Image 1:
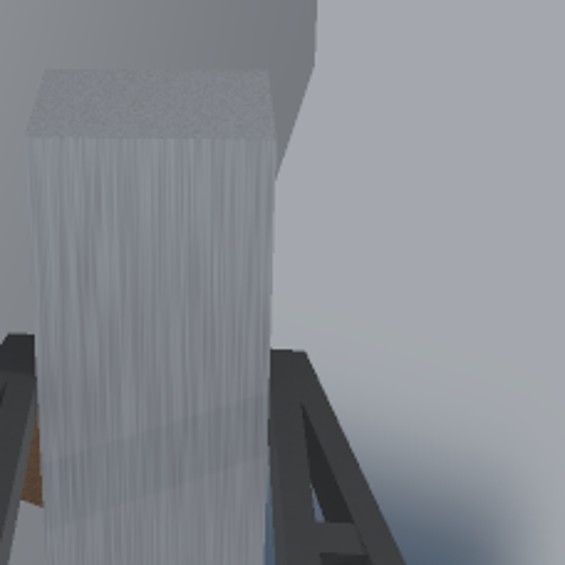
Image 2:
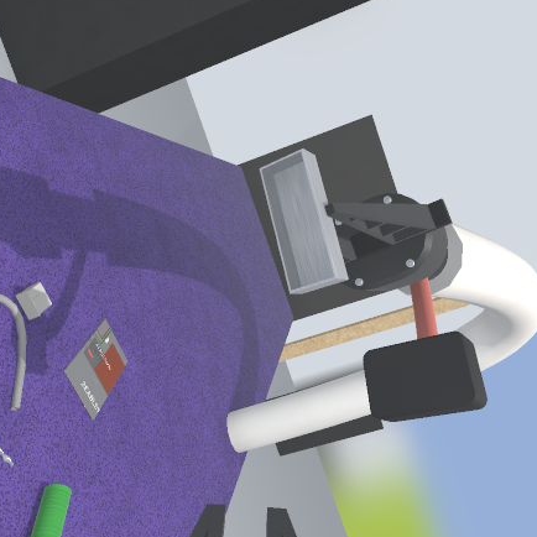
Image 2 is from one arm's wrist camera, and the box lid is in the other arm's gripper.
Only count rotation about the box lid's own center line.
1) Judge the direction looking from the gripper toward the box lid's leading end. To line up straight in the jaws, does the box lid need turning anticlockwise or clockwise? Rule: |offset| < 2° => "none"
clockwise
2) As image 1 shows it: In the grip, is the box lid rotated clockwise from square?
no
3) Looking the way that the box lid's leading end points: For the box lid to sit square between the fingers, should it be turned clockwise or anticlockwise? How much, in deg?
clockwise, 3°
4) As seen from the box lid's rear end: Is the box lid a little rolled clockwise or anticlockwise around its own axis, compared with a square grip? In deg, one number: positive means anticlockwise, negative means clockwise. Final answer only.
3
